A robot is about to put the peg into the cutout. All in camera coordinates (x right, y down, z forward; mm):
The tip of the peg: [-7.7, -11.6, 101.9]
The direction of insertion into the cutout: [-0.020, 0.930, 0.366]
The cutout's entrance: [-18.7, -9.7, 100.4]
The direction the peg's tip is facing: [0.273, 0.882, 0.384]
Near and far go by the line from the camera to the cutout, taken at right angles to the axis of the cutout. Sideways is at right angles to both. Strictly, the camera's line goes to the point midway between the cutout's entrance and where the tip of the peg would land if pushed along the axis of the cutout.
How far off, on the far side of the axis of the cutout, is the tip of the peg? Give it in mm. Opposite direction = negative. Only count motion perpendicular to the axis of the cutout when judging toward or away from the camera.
+1

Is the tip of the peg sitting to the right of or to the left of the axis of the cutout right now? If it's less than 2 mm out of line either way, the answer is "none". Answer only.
right

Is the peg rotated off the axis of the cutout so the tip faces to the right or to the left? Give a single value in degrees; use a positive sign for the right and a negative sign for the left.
+17
